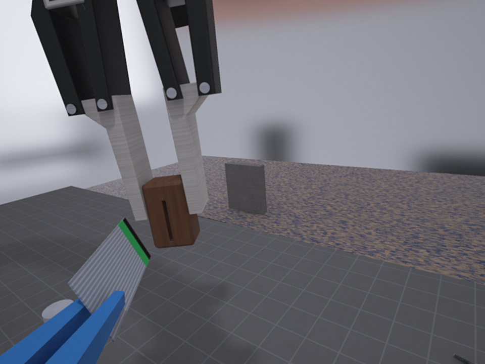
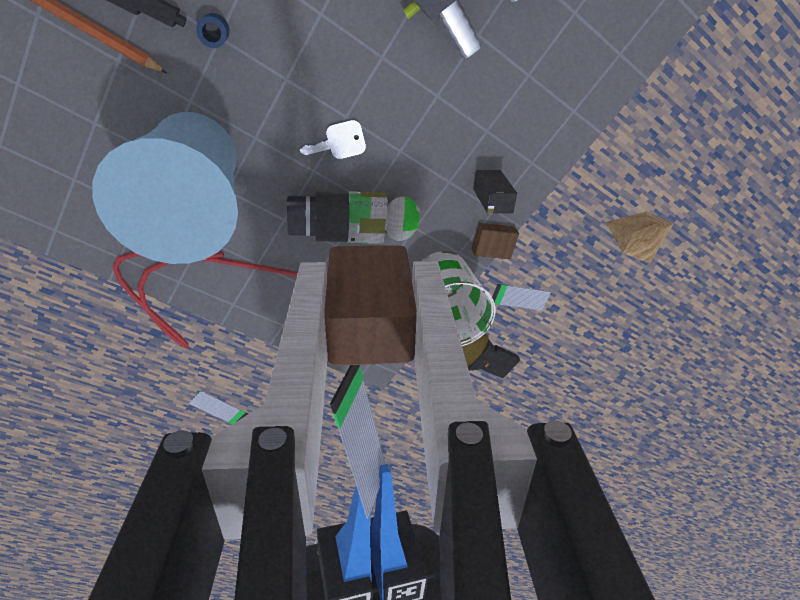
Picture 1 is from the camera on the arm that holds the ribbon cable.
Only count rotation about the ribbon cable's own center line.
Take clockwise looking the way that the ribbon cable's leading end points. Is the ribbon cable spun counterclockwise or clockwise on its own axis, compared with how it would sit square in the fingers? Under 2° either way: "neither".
counterclockwise
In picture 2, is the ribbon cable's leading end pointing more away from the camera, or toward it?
toward
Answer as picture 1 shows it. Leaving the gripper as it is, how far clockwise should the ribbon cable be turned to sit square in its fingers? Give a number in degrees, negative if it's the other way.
32
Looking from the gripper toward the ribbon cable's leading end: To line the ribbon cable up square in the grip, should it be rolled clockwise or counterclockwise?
clockwise
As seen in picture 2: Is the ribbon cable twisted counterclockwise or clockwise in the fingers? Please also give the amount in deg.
32° clockwise
